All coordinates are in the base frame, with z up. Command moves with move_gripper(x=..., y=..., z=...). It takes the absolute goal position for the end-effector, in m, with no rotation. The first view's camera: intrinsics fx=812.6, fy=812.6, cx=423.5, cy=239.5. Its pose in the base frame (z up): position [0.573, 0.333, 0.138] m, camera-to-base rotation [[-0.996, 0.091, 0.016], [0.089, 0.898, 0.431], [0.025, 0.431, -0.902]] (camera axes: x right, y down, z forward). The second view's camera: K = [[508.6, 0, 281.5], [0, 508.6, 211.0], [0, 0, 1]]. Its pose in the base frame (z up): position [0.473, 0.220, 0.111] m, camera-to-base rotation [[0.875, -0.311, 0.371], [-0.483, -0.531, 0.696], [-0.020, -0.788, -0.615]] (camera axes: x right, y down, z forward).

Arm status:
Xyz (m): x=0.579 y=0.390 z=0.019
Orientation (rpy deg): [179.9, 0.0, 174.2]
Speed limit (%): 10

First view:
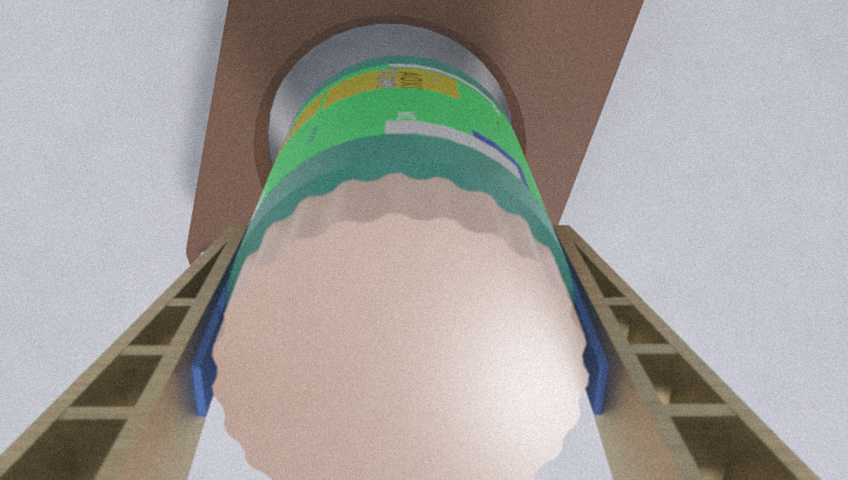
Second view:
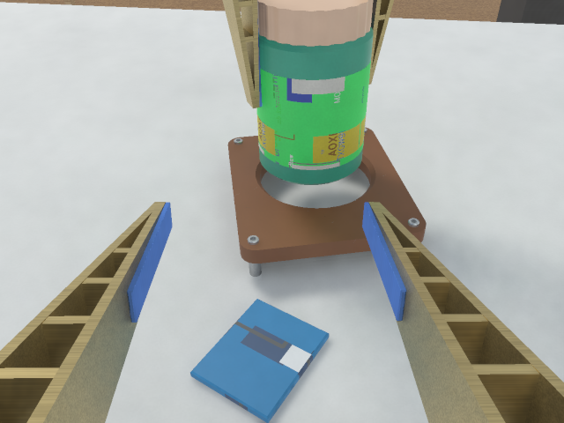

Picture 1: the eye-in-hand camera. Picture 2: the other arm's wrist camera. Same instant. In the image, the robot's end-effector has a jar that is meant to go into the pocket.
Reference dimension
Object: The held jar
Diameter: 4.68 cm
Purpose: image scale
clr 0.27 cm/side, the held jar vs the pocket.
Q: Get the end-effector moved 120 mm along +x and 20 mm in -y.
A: move_gripper(x=0.699, y=0.370, z=0.019)
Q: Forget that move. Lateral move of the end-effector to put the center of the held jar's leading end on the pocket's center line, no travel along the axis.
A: move_gripper(x=0.581, y=0.389, z=0.019)
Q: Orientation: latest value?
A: [179.9, 0.0, 174.2]
